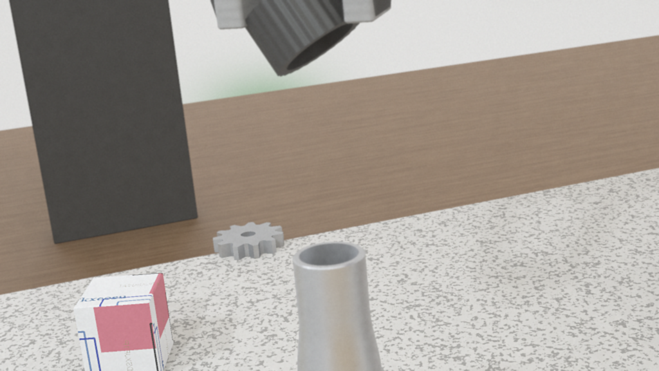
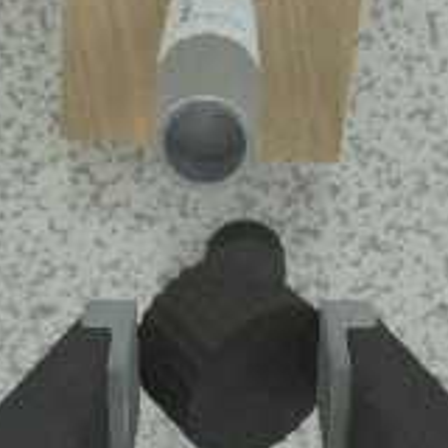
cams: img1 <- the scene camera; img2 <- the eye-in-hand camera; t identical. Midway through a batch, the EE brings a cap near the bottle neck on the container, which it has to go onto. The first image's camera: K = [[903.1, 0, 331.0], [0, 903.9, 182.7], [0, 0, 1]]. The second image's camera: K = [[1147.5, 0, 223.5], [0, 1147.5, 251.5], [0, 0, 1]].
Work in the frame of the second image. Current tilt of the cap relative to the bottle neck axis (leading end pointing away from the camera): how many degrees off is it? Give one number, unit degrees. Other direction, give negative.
-6
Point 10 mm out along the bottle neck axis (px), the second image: (203, 164)
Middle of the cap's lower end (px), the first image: (320, 46)

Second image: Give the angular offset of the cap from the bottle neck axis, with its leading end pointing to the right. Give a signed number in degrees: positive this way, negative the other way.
-34

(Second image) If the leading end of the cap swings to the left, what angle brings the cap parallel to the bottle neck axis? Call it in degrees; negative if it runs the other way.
-34

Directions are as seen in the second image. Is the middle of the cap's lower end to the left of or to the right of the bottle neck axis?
Right

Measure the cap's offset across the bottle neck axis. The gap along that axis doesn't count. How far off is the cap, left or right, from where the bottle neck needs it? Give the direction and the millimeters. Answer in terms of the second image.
1.5 mm right

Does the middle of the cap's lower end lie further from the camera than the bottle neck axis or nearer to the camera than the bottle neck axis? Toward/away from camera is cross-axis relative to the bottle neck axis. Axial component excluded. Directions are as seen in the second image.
Further

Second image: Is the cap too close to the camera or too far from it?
Too far
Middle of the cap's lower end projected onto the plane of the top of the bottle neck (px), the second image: (210, 196)
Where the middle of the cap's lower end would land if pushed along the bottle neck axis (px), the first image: (337, 239)
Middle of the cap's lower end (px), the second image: (206, 330)
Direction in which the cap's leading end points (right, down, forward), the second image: [-0.55, -0.46, 0.70]
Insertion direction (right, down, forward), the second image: [0.00, -0.43, 0.90]
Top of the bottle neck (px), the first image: (328, 254)
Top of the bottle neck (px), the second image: (204, 145)
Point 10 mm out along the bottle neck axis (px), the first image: (325, 217)
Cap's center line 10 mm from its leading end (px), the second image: (244, 365)
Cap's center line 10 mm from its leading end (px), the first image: (297, 14)
